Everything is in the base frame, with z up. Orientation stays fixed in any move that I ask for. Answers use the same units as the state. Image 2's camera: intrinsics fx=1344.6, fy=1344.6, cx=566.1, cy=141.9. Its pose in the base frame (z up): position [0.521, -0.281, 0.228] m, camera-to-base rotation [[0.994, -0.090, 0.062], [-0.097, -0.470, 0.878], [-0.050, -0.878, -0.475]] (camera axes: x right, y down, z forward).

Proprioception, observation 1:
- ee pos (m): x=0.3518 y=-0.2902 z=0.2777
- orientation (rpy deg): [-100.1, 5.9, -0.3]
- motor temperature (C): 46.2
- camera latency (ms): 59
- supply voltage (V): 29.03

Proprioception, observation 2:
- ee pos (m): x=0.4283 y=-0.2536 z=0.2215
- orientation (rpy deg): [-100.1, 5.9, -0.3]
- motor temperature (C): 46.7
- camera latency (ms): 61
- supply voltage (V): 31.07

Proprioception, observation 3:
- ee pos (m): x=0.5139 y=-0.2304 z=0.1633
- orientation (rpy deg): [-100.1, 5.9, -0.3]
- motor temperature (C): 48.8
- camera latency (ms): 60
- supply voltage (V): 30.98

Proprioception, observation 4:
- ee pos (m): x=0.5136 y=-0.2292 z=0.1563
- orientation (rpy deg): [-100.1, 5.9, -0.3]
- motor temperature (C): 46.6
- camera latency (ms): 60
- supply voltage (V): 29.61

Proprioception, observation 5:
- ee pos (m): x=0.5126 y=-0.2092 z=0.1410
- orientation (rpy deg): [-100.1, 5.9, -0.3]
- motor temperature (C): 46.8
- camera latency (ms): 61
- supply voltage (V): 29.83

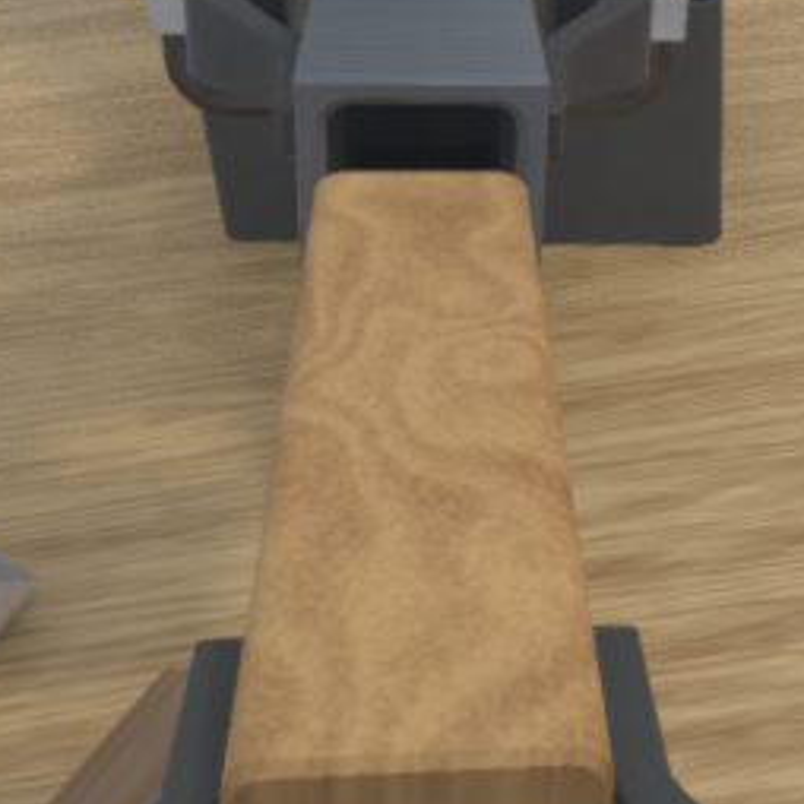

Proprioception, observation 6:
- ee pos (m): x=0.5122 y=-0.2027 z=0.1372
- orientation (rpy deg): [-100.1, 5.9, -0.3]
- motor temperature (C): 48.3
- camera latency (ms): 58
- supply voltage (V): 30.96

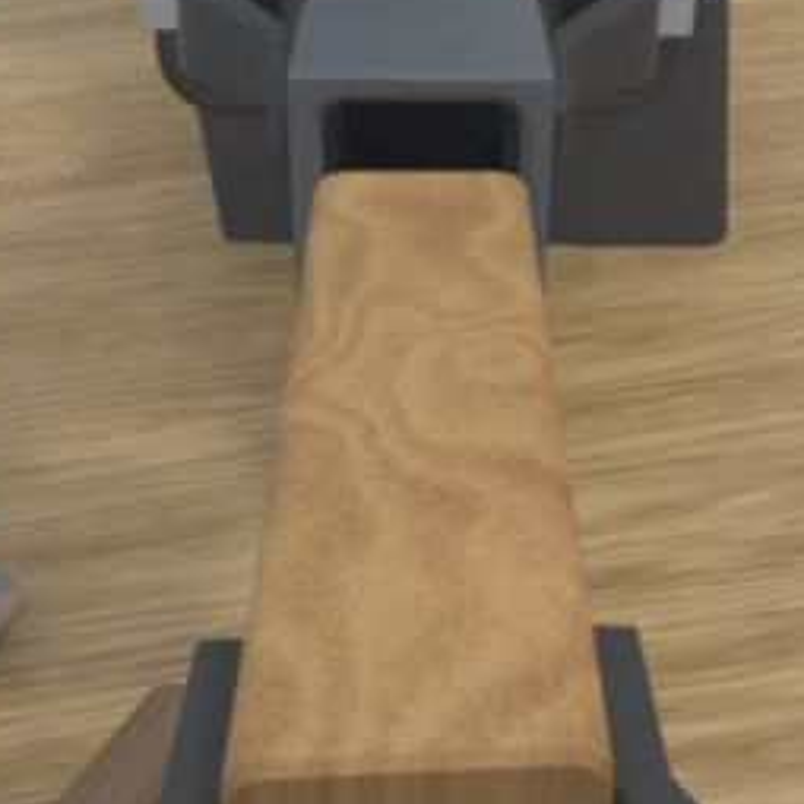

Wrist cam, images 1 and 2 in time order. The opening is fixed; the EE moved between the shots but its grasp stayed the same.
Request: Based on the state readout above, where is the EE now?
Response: x=0.5122 y=-0.2027 z=0.1372

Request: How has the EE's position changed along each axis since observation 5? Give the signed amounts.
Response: x=-0.0004 y=0.0065 z=-0.0038

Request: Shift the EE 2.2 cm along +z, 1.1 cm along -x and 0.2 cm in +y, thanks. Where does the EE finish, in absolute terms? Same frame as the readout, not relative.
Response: x=0.5012 y=-0.2007 z=0.1592
